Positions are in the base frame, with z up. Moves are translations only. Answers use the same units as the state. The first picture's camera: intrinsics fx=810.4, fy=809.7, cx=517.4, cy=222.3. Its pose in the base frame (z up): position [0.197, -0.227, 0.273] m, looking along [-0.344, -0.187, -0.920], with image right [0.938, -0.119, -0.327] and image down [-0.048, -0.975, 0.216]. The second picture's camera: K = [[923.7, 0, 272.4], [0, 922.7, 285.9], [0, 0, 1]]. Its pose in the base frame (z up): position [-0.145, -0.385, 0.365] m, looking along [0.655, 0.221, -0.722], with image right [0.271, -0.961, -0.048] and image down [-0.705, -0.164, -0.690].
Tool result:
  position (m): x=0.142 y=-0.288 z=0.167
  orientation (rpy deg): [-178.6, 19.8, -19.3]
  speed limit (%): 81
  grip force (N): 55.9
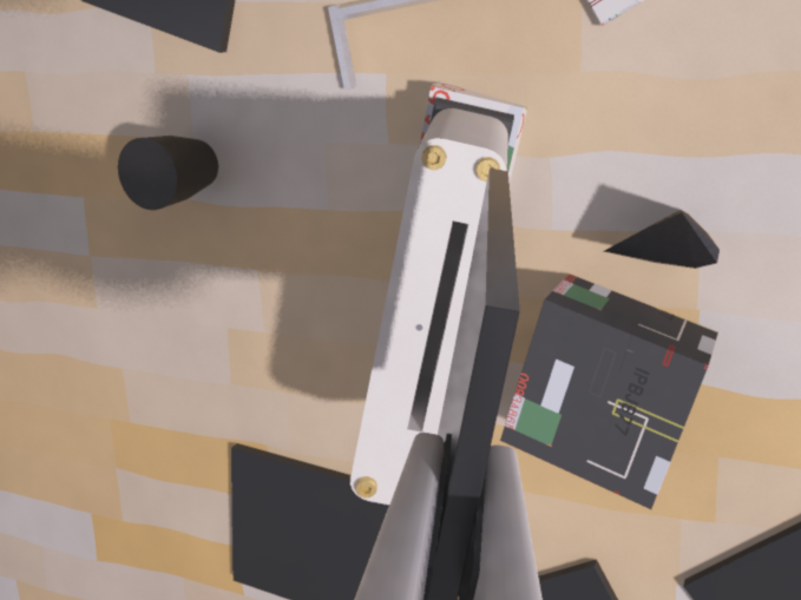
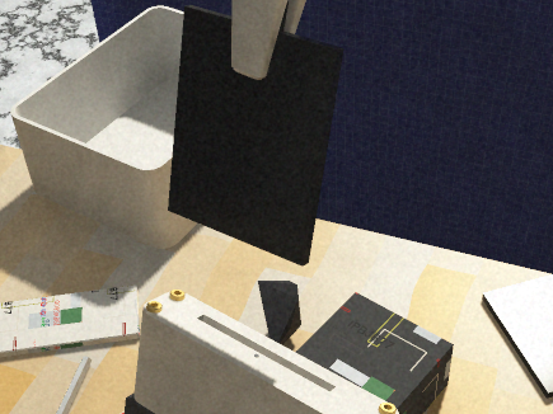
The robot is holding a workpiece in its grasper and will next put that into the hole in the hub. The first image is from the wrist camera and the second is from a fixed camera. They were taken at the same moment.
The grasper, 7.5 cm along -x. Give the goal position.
x=0.067 y=-0.288 z=0.167
